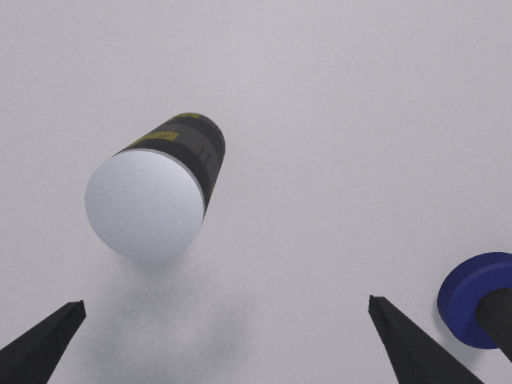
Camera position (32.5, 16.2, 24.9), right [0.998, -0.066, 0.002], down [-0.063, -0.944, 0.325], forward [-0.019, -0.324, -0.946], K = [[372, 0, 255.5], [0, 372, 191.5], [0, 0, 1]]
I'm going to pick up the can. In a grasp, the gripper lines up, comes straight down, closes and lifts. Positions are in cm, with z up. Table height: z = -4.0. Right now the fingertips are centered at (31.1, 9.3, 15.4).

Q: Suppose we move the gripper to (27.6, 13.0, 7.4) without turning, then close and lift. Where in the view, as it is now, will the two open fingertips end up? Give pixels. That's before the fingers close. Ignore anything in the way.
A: (66, 143) and (247, 140)

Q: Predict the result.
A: A finger catches its edge, and pushes it aside.

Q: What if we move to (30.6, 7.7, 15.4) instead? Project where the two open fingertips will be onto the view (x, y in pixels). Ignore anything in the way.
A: (80, 351) and (351, 346)

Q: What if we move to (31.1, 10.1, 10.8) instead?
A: (129, 224) and (336, 220)

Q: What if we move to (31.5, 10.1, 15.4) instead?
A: (91, 286) and (381, 281)

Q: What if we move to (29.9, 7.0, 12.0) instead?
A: (103, 305) and (312, 302)

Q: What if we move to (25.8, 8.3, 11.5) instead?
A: (4, 278) and (212, 274)
